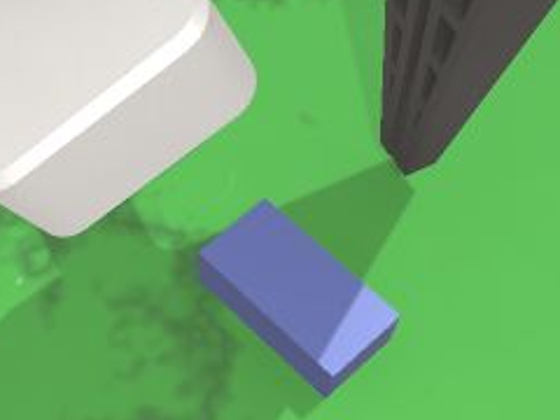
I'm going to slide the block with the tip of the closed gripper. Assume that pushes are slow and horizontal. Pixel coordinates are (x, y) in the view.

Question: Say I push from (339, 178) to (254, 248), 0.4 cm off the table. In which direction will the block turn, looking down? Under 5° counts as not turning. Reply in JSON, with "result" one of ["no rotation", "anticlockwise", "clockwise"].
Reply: {"result": "anticlockwise"}
